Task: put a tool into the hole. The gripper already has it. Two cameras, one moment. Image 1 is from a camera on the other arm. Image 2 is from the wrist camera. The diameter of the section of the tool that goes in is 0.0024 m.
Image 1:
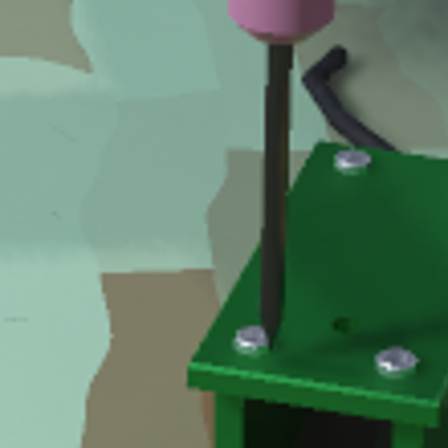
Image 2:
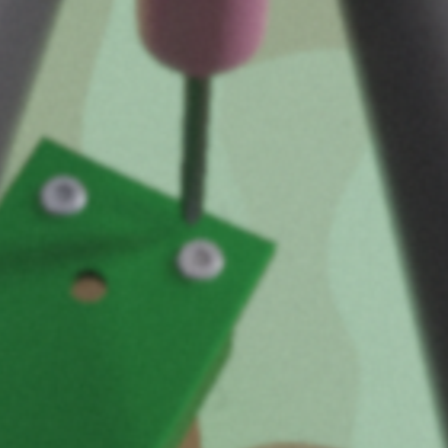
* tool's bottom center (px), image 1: (270, 348)
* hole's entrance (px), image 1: (348, 325)
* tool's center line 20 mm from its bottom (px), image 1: (276, 168)
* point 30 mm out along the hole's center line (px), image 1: (361, 55)
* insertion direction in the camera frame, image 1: [-0.04, 0.86, 0.51]
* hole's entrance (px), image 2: (88, 284)
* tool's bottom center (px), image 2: (190, 226)
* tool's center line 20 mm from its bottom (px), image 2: (195, 124)
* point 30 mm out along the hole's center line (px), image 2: (78, 131)
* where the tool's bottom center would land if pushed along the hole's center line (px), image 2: (190, 233)
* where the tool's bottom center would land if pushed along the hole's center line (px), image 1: (270, 361)

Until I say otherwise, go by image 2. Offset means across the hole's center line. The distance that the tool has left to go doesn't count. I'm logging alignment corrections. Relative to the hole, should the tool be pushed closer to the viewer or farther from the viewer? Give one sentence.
It should be pushed closer to the viewer.

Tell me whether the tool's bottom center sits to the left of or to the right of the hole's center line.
right

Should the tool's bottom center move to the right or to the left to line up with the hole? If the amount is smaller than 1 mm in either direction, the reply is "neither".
left
